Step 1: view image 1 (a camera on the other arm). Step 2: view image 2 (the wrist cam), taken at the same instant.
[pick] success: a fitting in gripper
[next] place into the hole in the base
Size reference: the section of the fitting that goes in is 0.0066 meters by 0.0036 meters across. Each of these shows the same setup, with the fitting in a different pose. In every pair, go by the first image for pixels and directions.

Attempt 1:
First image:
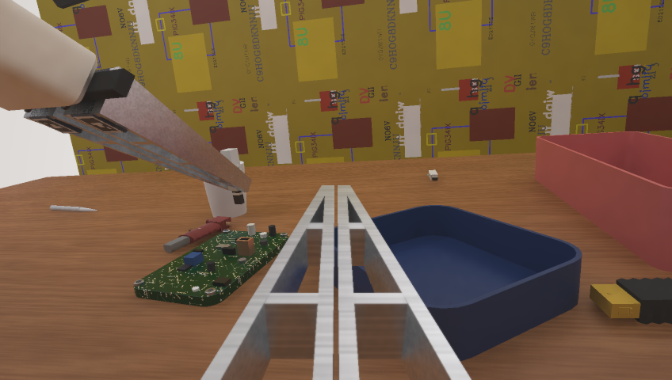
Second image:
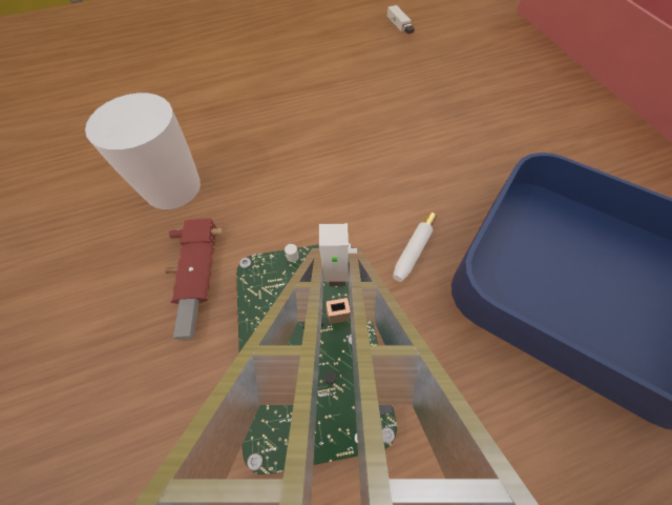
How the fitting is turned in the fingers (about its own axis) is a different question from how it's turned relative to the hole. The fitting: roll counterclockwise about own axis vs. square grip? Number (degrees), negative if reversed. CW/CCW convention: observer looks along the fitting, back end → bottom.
0

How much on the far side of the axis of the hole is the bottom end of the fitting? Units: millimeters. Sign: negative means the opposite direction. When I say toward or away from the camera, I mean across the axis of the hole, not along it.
0.1

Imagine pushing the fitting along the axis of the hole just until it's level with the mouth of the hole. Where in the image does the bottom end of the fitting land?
x=244, y=238

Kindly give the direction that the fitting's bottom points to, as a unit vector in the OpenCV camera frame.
[0.12, 0.95, 0.28]

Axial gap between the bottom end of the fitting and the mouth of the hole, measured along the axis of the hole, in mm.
27.7 mm

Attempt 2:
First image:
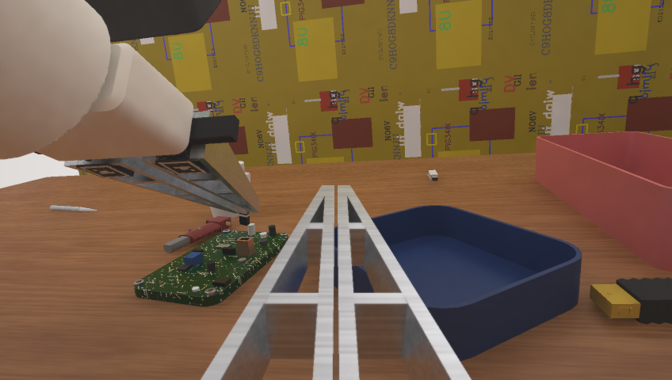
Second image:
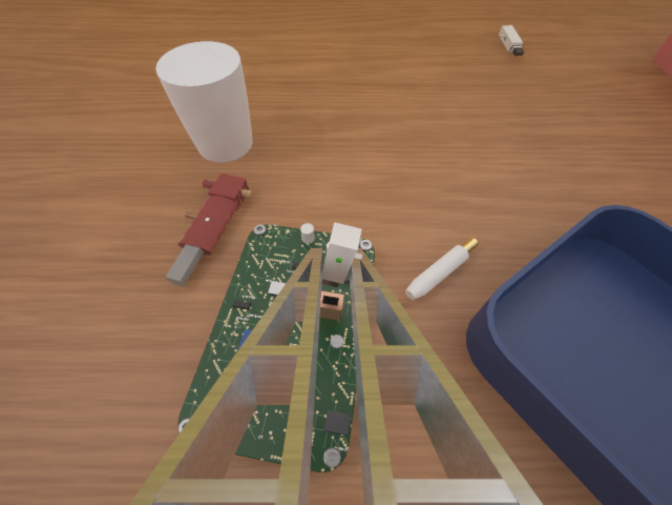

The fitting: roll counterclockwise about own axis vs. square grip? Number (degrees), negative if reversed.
-11

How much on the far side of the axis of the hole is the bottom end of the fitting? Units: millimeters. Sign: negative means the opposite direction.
3.1

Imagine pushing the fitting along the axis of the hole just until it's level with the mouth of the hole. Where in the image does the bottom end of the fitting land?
x=246, y=237

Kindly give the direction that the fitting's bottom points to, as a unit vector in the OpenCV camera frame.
[-0.03, 0.93, 0.37]

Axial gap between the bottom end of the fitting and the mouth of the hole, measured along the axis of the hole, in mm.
10.5 mm

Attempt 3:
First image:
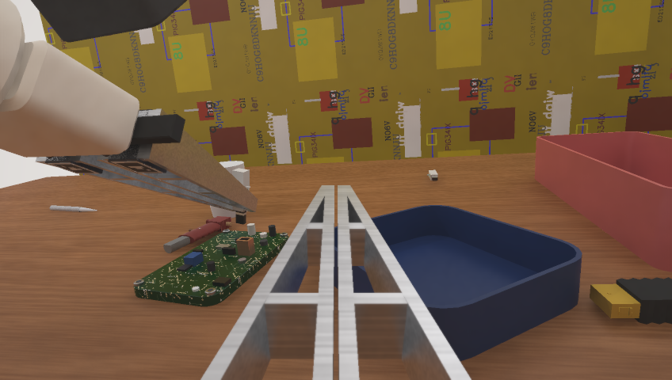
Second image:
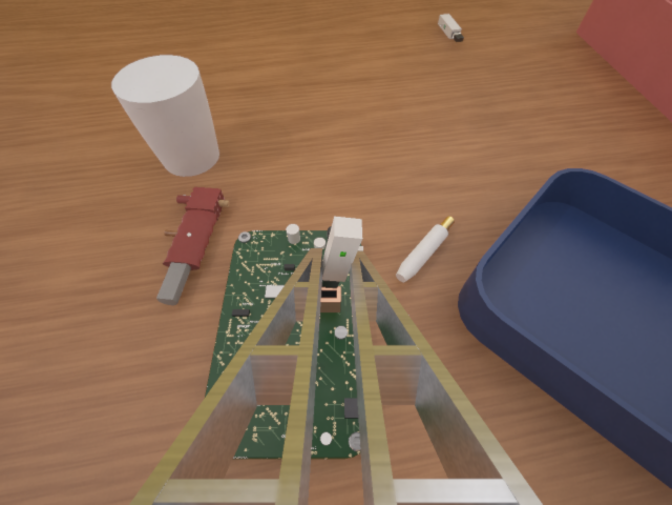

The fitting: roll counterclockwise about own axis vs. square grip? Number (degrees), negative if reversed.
0

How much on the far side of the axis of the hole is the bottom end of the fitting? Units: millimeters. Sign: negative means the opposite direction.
-1.9

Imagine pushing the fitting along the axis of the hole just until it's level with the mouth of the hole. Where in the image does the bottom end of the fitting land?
x=243, y=240

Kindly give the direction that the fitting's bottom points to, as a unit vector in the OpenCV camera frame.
[-0.08, 0.95, 0.30]

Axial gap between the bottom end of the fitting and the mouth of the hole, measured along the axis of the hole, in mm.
13.3 mm
